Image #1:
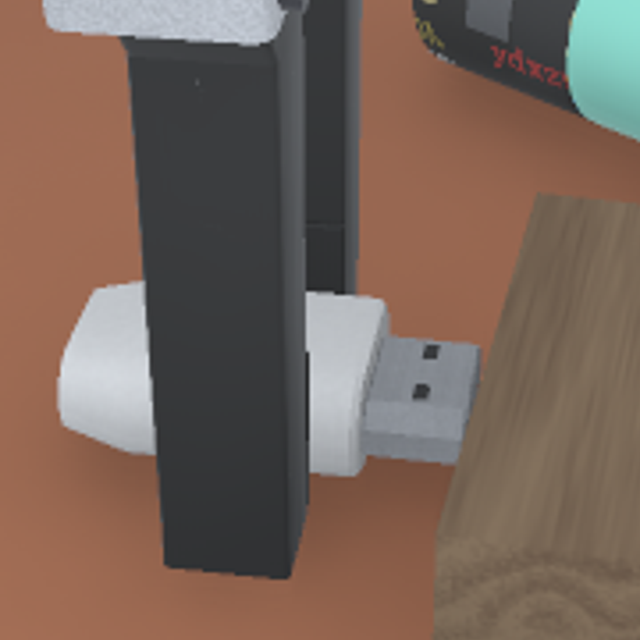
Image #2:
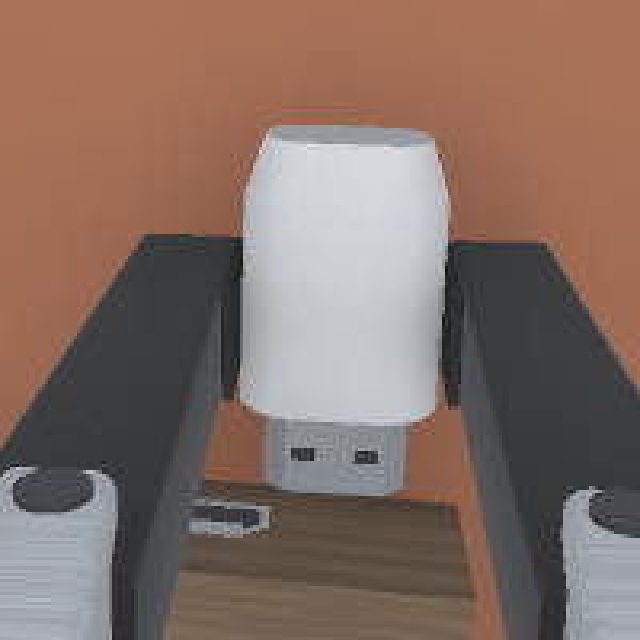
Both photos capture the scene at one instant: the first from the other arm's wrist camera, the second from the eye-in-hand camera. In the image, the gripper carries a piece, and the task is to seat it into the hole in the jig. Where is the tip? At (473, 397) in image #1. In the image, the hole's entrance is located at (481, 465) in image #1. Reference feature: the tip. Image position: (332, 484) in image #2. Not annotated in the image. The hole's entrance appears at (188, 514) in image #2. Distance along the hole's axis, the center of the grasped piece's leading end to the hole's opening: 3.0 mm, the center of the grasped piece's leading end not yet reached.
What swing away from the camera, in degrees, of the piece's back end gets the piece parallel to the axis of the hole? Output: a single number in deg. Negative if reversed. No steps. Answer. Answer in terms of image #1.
2

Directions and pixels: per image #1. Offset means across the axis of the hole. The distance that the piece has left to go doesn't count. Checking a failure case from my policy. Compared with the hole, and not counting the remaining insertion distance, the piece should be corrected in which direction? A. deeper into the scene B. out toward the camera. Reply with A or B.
B

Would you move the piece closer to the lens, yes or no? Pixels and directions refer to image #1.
Yes

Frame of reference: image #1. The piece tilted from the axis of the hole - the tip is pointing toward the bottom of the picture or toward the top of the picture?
up

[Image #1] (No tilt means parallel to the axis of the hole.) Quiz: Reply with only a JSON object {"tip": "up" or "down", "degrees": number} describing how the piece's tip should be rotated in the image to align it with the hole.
{"tip": "down", "degrees": 2}

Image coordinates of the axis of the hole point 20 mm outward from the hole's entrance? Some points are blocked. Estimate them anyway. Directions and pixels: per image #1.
(246, 432)

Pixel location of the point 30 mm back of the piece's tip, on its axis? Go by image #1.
(146, 363)

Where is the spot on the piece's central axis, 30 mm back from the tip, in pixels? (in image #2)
(346, 196)

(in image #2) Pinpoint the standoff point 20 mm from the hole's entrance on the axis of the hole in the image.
(201, 325)

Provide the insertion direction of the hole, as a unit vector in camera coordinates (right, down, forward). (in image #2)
[-0.08, 0.96, 0.26]

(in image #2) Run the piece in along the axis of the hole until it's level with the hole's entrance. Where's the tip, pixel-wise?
(330, 511)

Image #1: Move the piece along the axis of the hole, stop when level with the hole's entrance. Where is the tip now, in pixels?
(507, 401)

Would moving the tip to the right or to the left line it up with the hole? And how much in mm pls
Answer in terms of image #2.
left, 14 mm
